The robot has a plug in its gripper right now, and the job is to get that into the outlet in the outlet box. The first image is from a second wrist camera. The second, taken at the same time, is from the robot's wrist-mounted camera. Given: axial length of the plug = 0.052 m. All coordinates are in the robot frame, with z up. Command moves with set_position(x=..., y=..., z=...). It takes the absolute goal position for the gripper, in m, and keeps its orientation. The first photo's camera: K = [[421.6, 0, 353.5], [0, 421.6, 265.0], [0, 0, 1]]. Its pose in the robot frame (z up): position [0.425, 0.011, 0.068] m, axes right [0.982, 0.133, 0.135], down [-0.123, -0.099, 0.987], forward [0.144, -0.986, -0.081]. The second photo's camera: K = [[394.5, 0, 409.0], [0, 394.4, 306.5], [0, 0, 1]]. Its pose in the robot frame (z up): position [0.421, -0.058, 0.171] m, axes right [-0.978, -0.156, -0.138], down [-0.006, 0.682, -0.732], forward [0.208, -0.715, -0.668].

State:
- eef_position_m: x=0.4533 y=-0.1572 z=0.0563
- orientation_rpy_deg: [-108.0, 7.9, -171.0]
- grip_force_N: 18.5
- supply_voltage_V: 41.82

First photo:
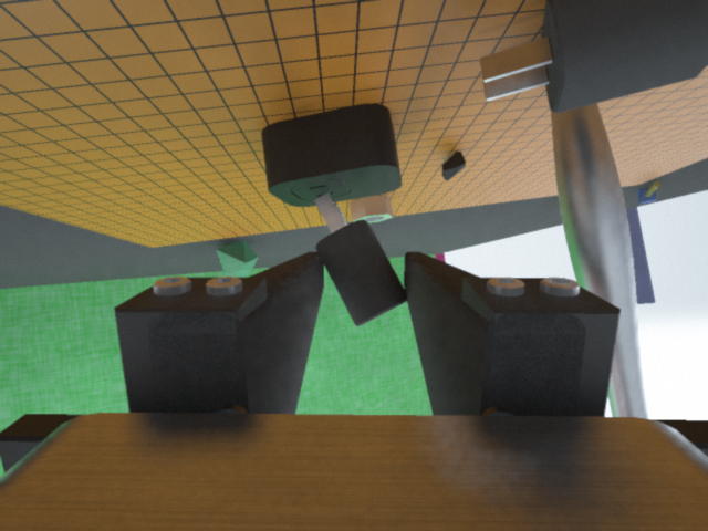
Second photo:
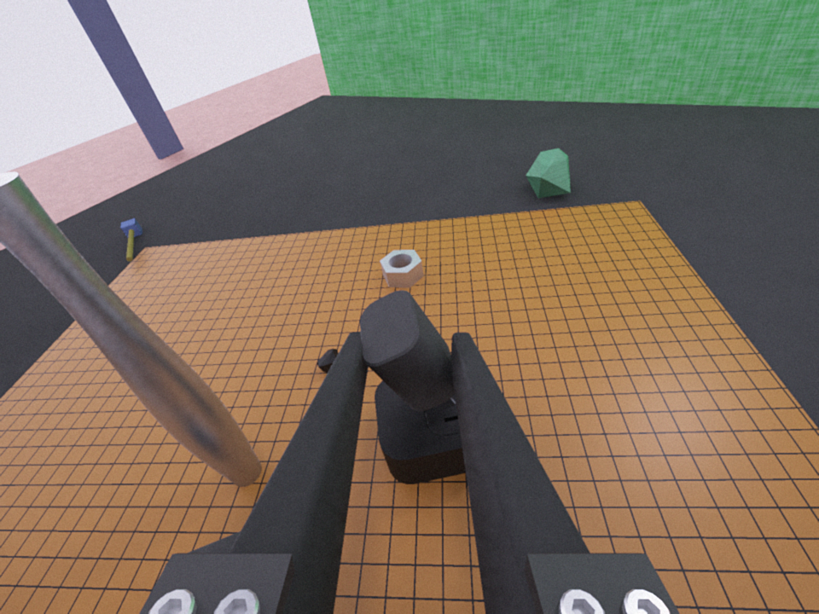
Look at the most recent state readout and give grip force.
18.5 N
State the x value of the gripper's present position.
0.4533 m
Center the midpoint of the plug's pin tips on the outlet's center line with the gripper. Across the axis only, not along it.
set_position(x=0.4521, y=-0.1530, z=0.0563)
